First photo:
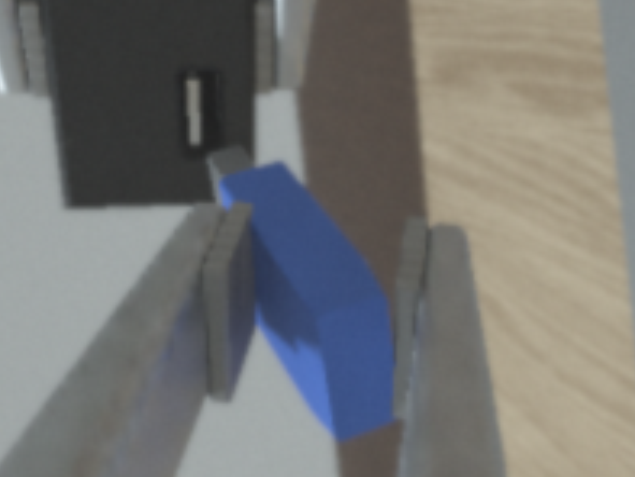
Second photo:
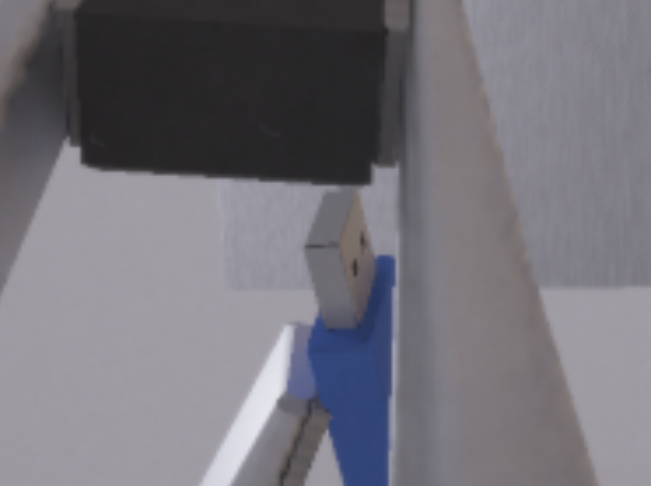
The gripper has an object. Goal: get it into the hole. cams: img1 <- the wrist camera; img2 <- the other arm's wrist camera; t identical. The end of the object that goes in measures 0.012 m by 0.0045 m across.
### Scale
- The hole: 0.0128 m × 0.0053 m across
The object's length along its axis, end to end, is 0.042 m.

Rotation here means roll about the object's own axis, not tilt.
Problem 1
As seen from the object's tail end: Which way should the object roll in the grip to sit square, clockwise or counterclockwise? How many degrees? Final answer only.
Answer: clockwise, 8°

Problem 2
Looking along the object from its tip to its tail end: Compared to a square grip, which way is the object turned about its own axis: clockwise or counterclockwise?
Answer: clockwise

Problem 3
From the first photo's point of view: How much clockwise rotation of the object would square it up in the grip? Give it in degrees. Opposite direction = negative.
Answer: 8
